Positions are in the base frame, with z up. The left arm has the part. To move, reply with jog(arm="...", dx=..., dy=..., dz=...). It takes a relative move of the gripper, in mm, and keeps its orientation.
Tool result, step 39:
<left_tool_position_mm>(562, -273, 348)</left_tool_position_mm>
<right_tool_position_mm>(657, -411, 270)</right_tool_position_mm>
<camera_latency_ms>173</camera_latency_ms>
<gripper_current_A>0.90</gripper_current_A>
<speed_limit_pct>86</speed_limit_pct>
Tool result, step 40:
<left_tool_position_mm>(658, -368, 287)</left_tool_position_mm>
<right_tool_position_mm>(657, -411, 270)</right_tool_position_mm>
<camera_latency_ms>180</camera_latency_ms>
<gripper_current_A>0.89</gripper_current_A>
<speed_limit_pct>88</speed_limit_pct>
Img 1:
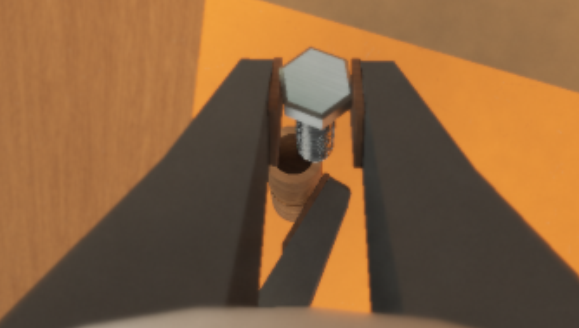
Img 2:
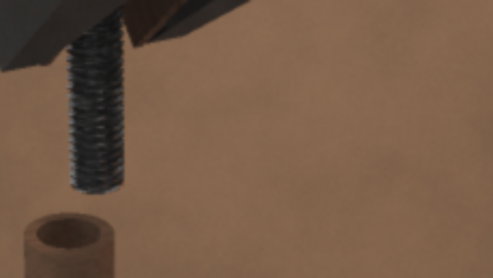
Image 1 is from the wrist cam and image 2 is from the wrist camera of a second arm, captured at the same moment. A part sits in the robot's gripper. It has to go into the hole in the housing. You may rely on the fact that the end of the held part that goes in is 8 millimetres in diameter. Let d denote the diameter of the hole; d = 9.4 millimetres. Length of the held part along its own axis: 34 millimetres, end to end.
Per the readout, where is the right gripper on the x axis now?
657
